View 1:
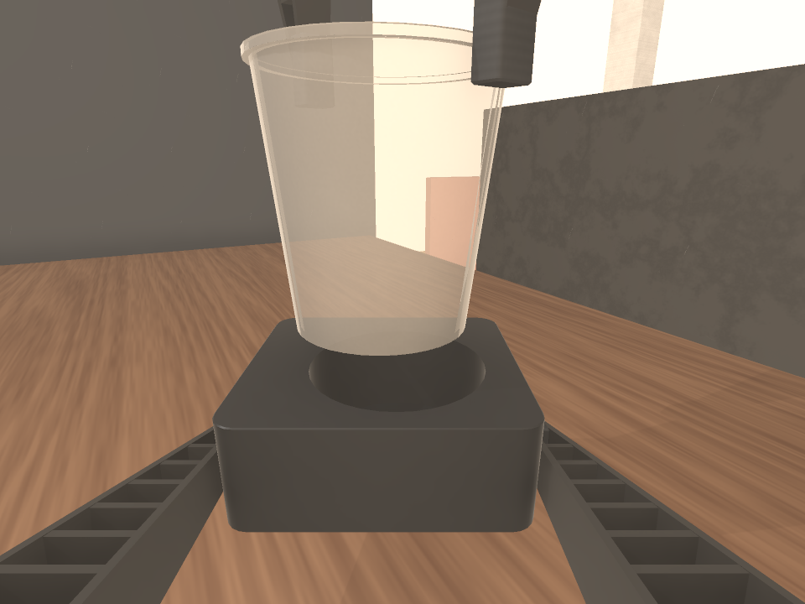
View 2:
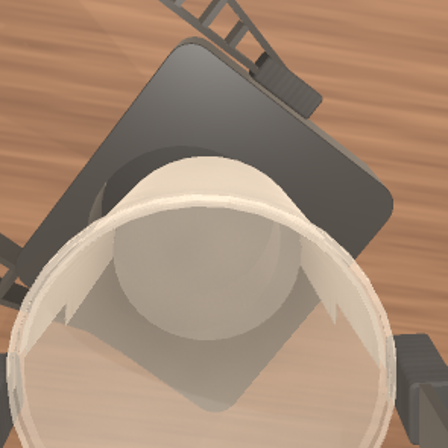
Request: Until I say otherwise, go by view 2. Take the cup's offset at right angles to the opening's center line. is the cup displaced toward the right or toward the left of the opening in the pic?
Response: toward the right
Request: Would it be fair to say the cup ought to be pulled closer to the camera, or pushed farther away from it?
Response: pushed
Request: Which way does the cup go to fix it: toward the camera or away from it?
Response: Away from the camera, 1.5 mm.
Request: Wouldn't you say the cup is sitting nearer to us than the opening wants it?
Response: Yes
